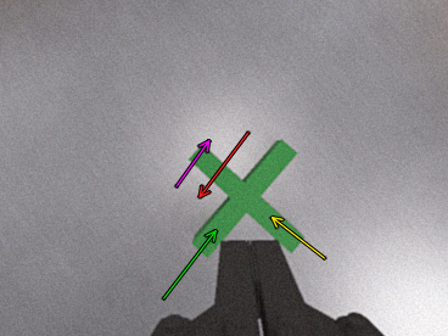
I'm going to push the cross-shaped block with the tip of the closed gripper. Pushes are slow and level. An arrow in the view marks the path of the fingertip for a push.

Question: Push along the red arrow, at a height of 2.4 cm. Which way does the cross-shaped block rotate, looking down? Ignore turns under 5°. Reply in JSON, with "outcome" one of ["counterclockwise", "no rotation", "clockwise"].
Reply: {"outcome": "counterclockwise"}
